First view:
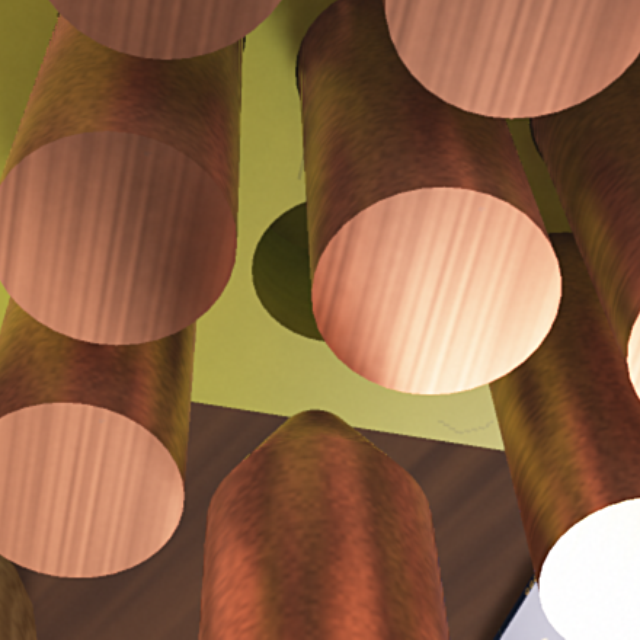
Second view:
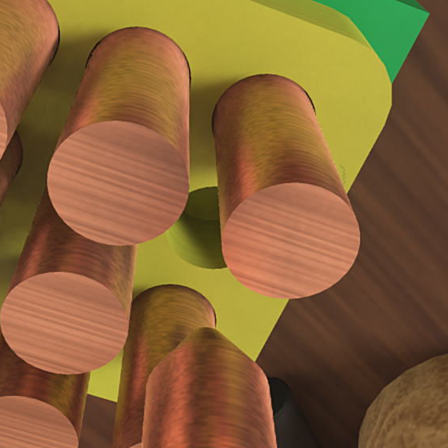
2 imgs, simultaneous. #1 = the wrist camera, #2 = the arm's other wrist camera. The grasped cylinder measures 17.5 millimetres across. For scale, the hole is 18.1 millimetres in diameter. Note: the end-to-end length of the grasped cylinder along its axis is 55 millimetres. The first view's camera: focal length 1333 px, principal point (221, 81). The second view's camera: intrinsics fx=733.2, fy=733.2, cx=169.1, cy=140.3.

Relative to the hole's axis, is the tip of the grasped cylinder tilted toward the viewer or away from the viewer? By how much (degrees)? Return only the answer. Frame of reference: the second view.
Toward, 1°
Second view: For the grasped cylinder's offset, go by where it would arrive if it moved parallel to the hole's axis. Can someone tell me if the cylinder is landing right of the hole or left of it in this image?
It's landing left of it.
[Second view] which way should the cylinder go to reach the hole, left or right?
right
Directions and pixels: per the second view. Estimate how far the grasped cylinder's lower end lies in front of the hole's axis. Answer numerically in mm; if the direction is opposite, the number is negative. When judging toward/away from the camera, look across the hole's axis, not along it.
-3
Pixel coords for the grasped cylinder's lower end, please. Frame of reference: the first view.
(315, 437)
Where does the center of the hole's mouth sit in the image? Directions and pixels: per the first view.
(338, 270)
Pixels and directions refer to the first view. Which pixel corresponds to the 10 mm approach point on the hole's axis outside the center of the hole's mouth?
(344, 328)
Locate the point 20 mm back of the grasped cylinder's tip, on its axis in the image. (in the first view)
(322, 626)
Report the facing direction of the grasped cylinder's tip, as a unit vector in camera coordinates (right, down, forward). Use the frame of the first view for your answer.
[0.04, -0.43, 0.90]
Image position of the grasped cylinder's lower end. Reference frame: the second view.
(206, 342)
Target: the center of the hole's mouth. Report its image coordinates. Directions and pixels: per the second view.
(214, 228)
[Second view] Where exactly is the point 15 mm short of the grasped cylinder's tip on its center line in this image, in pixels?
(208, 418)
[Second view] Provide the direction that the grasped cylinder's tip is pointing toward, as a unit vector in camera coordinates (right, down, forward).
[0.03, -0.44, 0.90]
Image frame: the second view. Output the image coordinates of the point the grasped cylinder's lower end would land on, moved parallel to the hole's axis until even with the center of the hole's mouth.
(203, 243)
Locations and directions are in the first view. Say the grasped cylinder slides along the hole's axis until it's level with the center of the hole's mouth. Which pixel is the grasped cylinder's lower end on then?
(305, 259)
